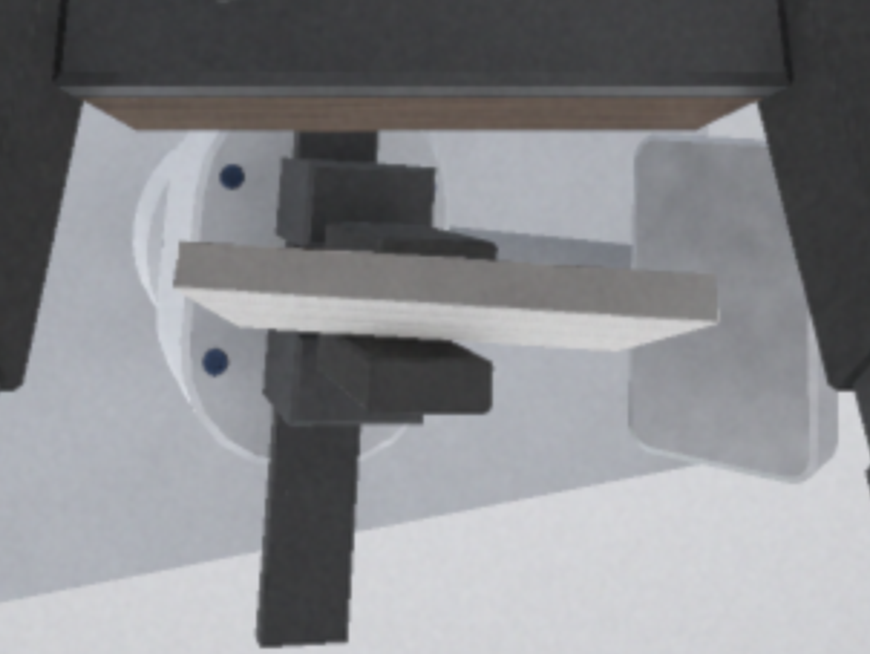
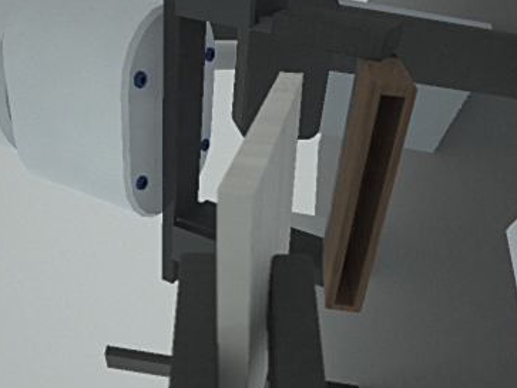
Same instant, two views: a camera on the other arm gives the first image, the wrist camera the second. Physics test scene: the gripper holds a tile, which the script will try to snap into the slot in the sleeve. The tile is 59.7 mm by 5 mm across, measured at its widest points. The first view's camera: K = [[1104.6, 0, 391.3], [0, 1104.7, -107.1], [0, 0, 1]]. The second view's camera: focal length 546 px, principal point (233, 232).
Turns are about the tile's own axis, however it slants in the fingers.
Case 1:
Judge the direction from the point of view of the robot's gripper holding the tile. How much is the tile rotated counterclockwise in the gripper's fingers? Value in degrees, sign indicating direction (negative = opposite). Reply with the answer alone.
-0.1
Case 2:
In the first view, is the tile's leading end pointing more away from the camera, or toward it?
toward
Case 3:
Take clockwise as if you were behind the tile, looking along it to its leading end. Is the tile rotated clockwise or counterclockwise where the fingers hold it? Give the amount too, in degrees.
clockwise, 0.1°
